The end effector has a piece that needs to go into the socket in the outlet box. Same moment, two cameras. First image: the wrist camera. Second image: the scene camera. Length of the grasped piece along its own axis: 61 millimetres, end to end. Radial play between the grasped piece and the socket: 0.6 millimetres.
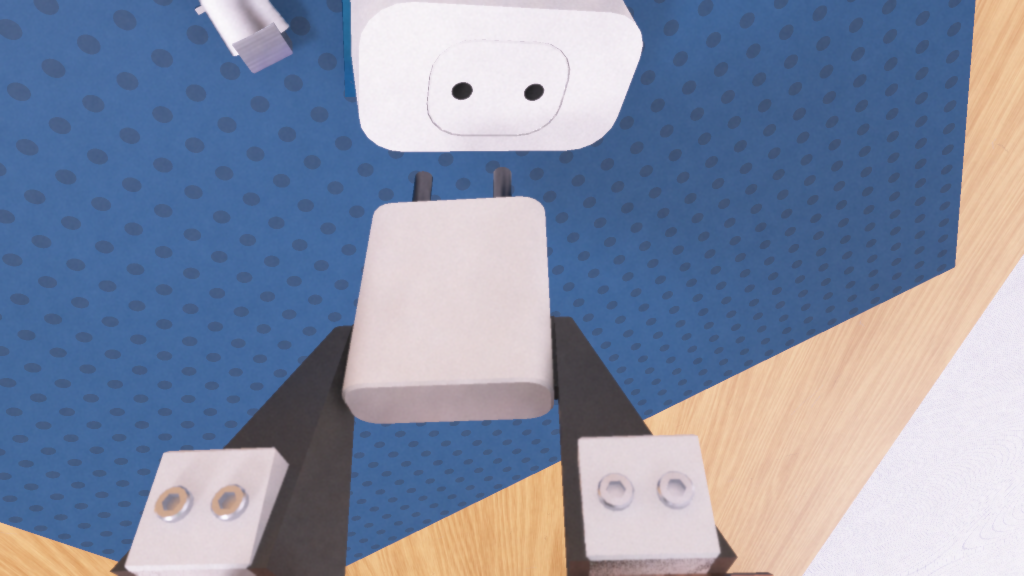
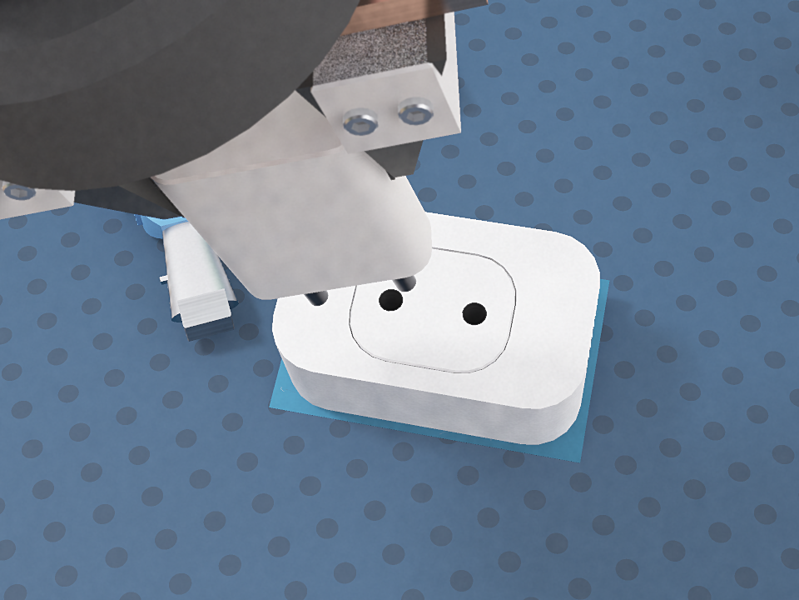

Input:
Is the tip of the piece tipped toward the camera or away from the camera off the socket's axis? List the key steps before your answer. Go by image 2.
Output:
Tip at (362, 290)
50 mm back along its center line: (275, 165)
If it were straight, that would be at (333, 172)
The difference has a component of 21.4 px away from the camera
At about 5.0 px/mm, that's 21.4 / 5.0 = 4.3 mm
Its back end leans asin(4.3 / 50) = 5° that way, so its tip points toward the camera
Final answer: toward
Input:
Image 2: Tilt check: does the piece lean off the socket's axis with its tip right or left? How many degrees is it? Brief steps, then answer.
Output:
Tip at (362, 290)
50 mm back along its center line: (275, 165)
If it were straight, that would be at (333, 172)
The difference has a component of 56.5 px left
At about 5.76 px/mm, that's 56.5 / 5.76 = 9.8 mm
Its back end leans asin(9.8 / 50) = 11° that way, so its tip points right
Final answer: right, 11°
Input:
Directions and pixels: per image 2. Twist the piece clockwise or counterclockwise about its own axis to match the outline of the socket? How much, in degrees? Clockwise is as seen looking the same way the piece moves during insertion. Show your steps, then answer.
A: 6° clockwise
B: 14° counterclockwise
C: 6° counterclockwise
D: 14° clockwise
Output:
Across its tip, its midline runs from (309, 299) to (416, 282)
Matched to the socket, that would run from (311, 287) to (415, 294)
So it's rolled about 14° counterclockwise
Final answer: D
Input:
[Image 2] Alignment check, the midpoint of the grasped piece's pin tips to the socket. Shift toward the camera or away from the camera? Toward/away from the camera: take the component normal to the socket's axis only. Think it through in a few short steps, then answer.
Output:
Image 2: tip at (362, 290), socket at (432, 306)
Image 1: tip at (463, 174), socket at (498, 91)
Let g be the gap along the axis, d the offset away from image 2's camera, and s the offset to the right in image 2
s ≈ -14.1 mm
In image 2 it looks 5.2 mm out along the axis: 0.4 g + 0.91 d + 0.05 s = 5.2
In image 1 it looks 15.4 mm out along the axis: 0.63 g - 0.77 d + 0.03 s = 15.4
Solving: g = 21.5 mm, d = -3.0 mm
Final answer: away
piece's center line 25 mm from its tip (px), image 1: (458, 252)
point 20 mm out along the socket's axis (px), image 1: (515, 144)
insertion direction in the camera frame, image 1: [-0.21, -0.80, 0.56]
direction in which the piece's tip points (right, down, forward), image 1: [0.00, -0.79, 0.61]
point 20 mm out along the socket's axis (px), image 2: (427, 268)
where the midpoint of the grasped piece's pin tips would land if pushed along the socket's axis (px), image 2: (372, 330)
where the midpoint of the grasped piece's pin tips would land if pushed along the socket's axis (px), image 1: (449, 116)
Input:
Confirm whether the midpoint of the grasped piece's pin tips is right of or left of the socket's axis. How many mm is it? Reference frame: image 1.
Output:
left, 14.0 mm
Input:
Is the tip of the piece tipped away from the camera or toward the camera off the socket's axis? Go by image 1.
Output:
away
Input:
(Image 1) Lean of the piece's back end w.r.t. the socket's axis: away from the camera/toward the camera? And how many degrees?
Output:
toward, 5°
